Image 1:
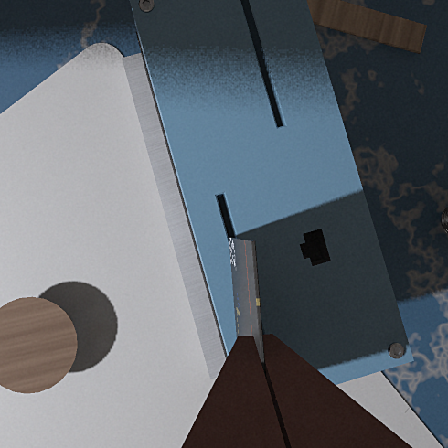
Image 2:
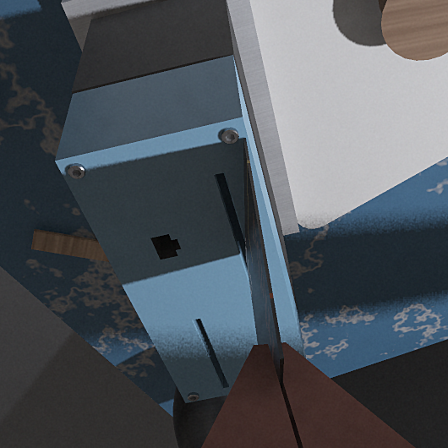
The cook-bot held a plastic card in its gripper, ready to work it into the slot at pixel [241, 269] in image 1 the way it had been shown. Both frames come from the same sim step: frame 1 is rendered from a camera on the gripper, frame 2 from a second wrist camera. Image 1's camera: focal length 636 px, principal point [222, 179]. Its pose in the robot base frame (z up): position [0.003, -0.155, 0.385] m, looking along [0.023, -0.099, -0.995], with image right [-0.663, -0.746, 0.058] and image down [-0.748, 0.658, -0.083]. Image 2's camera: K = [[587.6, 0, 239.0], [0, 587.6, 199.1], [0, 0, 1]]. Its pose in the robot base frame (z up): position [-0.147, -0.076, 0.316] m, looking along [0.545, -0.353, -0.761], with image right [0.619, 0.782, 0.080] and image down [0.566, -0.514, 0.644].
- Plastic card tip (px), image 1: [235, 313]
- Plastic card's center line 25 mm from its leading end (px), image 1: [241, 323]
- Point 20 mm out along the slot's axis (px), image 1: [246, 272]
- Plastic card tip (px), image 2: [245, 200]
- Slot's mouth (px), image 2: [237, 231]
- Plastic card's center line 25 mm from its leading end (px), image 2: [253, 249]
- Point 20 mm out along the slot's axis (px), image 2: [241, 270]
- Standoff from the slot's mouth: 0.2 mm
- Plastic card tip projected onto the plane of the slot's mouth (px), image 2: [245, 199]
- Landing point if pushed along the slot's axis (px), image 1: [235, 313]

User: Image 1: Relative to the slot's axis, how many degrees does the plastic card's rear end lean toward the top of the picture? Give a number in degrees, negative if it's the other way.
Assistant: 0

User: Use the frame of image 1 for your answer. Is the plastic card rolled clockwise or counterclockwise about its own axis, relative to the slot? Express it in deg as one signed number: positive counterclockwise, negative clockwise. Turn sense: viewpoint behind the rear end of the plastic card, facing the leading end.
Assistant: -11

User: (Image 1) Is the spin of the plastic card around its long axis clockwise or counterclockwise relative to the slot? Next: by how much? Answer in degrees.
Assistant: Clockwise, 11°

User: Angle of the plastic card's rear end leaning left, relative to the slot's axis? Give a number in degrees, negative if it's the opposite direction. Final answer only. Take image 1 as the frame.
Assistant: +1

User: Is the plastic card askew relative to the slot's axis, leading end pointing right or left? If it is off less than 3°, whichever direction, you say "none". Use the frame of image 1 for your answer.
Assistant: none

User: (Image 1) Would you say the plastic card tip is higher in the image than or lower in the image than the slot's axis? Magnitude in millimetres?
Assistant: Lower, 15.5 mm

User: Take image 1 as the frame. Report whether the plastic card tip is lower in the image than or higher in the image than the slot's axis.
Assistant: Lower
